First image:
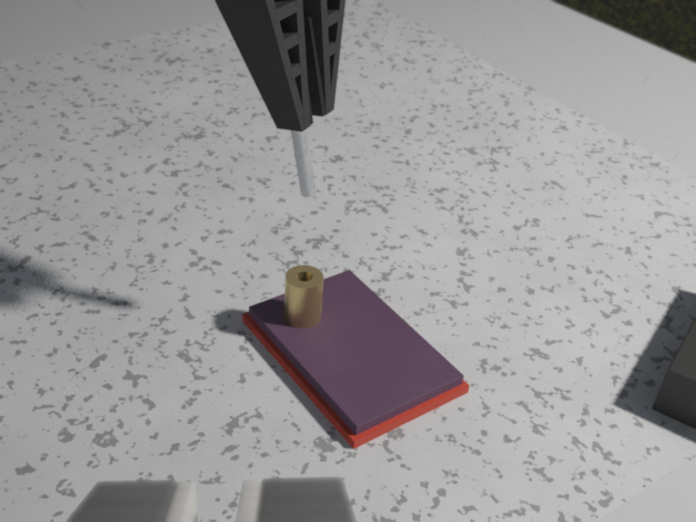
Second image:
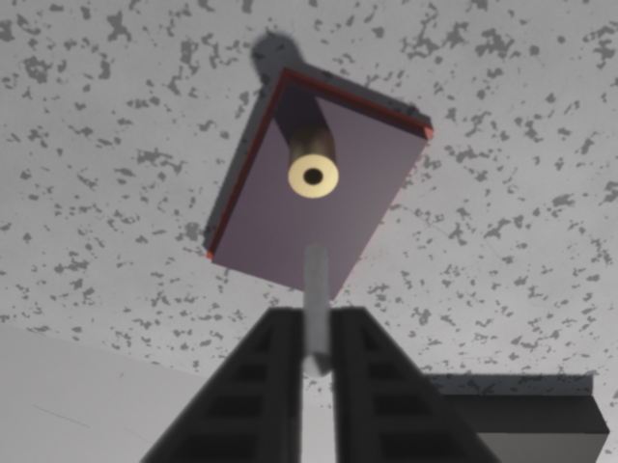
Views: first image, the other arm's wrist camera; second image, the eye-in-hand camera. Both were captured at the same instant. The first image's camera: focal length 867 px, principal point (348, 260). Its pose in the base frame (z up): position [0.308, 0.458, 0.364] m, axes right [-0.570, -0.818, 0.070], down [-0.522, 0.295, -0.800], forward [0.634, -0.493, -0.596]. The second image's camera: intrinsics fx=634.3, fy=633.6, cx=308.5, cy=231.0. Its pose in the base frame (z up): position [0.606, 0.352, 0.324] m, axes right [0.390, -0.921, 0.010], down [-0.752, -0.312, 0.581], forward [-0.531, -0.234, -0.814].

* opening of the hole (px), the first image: (304, 276)
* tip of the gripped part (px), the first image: (308, 193)
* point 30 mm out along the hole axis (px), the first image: (307, 209)
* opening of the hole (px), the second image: (313, 176)
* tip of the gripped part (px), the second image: (316, 253)
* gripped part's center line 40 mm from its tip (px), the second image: (317, 344)
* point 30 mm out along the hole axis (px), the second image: (315, 237)
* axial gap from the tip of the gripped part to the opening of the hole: 36.7 mm
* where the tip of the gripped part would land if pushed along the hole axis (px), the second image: (313, 176)
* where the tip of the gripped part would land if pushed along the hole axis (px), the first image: (304, 276)
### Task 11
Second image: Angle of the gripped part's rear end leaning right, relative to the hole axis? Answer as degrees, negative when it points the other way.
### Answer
0
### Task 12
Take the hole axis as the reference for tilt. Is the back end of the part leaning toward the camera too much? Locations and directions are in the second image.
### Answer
Yes
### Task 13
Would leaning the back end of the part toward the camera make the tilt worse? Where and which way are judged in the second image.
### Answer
Yes
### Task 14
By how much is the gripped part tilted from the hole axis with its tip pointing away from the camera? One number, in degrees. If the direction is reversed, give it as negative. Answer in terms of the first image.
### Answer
-6
